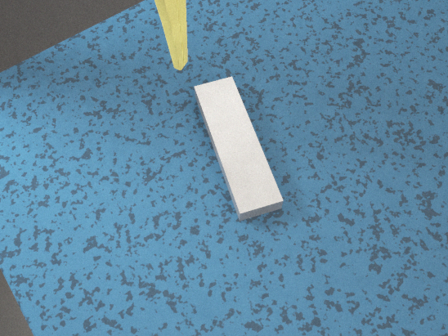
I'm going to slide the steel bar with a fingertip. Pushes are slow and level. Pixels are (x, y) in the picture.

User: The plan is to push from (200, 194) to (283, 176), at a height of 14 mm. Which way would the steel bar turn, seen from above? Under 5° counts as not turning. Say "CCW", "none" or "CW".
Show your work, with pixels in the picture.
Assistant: In the picture, it goes mostly right.
The center of mass is at (235, 144).
The push's line passes below the center of mass.
Pushing right, below the center of mass, turns it counterclockwise.
Answer: CCW
